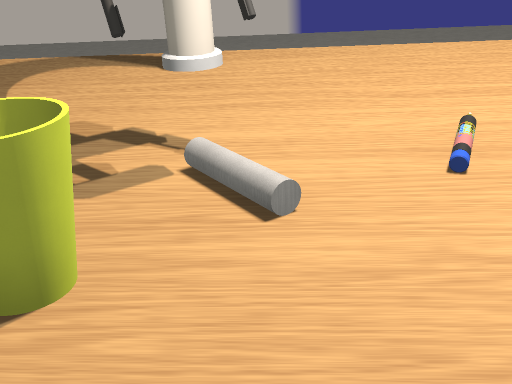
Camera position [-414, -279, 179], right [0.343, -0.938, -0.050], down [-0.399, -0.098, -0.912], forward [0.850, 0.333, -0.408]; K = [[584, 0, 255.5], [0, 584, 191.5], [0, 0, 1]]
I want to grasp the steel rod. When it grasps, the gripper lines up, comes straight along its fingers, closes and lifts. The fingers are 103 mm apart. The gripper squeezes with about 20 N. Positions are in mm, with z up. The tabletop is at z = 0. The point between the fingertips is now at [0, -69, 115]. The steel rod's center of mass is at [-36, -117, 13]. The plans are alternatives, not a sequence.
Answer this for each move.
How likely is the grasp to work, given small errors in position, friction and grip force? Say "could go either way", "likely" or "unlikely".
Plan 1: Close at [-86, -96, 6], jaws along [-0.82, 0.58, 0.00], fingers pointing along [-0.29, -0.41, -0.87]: unlikely
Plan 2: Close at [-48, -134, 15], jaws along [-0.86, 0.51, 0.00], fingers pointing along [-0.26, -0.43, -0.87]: likely
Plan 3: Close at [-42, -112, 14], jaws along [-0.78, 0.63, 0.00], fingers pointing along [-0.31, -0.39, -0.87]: likely
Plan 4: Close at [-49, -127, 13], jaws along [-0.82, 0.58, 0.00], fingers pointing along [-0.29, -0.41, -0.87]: likely
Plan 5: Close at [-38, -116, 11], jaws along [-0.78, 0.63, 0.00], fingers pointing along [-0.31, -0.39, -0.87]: likely
